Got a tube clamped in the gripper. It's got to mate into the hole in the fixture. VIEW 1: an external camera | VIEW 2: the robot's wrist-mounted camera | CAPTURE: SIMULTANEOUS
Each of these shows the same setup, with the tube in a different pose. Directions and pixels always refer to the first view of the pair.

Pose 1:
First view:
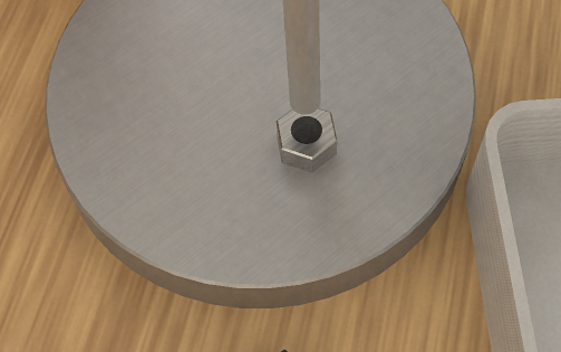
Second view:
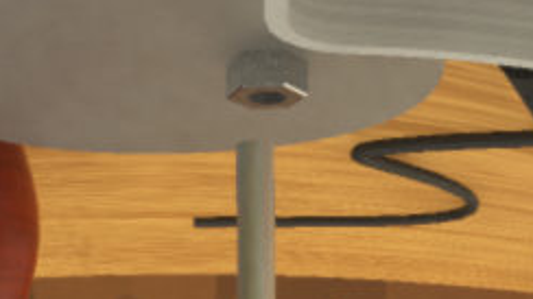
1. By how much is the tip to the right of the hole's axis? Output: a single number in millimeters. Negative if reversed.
0

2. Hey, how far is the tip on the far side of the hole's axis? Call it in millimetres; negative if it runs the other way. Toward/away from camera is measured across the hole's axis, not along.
+2

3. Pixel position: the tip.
[305, 101]

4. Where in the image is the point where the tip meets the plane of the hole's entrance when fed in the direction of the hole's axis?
[305, 121]

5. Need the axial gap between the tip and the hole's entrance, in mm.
9 mm

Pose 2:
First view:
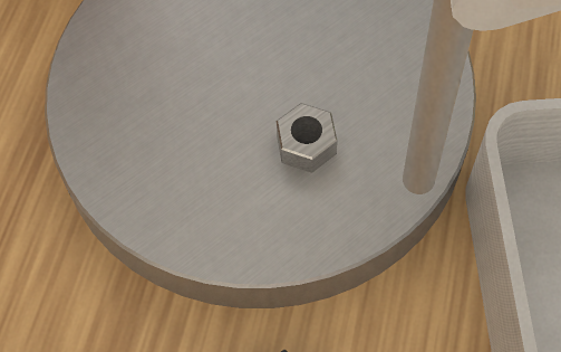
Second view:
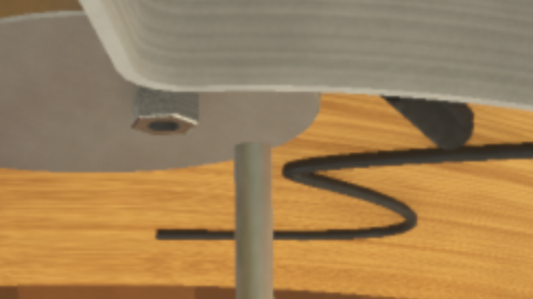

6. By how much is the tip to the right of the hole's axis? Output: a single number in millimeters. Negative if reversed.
+25

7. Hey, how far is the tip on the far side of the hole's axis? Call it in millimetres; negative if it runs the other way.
-15

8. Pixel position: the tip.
[418, 179]

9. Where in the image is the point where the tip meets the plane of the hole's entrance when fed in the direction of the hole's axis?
[412, 203]

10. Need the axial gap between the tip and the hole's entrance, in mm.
12 mm
